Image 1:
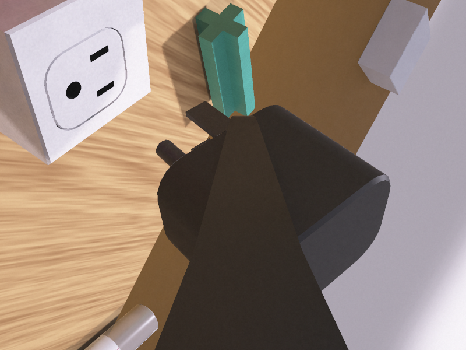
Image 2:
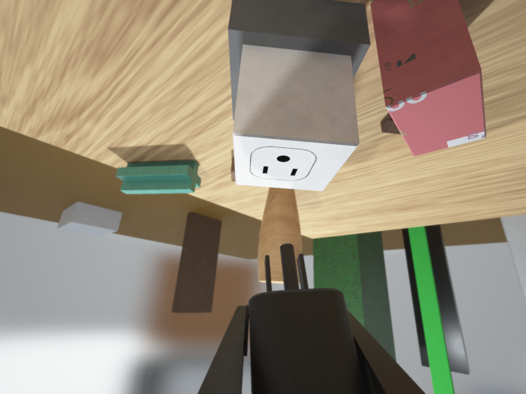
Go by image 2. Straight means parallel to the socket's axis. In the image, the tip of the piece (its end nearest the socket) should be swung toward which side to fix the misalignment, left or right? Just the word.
right
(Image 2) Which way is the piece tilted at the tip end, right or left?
Left
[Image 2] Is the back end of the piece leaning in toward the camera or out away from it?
toward
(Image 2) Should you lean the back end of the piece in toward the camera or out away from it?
away
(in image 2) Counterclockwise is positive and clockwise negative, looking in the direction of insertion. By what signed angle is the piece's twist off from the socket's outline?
+2.1°
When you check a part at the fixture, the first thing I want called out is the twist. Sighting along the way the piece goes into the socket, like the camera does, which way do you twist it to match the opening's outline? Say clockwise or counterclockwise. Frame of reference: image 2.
clockwise
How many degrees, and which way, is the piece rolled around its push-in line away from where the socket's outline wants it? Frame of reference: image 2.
2.1° counterclockwise.
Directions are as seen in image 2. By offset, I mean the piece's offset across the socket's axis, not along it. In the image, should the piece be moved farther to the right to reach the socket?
No
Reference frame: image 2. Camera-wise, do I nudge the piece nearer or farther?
farther
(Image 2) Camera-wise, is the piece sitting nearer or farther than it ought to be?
nearer
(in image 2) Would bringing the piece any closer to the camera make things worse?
Yes
